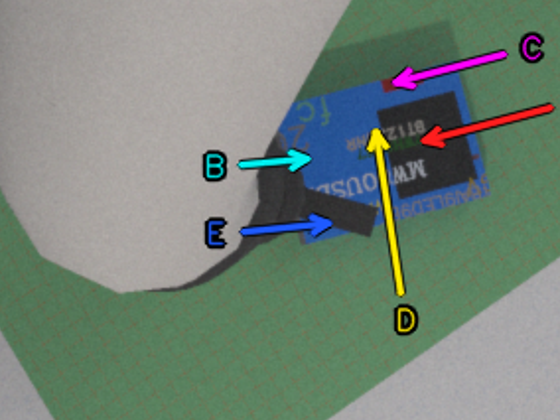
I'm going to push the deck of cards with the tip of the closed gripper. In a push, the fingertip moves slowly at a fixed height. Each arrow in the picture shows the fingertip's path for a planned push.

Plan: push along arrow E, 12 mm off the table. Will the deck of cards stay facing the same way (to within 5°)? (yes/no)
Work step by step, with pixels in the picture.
The push goes from (243, 231) to (328, 223).
In the picture, it goes mostly right.
The center of mass is at (379, 152).
The push's line passes below the center of mass.
Pushing right, below the center of mass, turns it counterclockwise.
Answer: no
